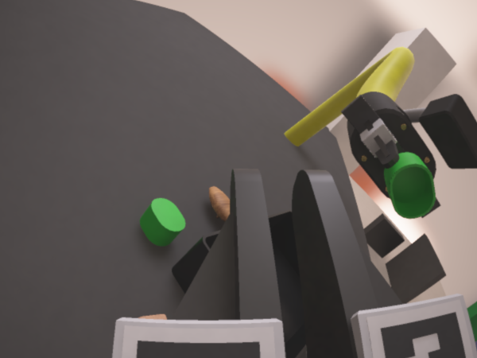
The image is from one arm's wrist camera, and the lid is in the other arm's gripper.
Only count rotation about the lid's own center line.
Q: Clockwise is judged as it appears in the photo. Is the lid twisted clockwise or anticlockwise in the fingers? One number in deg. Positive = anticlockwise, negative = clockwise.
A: -23

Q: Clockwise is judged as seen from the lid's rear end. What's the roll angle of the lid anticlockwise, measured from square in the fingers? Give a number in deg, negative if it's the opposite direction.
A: +23

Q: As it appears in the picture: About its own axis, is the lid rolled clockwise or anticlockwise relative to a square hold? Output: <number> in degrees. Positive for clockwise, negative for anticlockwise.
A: +23
